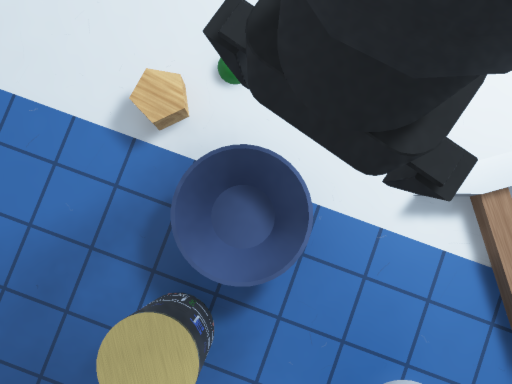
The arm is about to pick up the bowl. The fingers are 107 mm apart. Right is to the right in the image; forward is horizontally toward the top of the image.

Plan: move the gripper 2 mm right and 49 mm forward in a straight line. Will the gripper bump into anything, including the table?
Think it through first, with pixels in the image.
Path of the gripper's tip: (317, 130) to (319, 59)
Height above the table: 126 mm to 126 mm
Nothing is in the way.
Answer: No
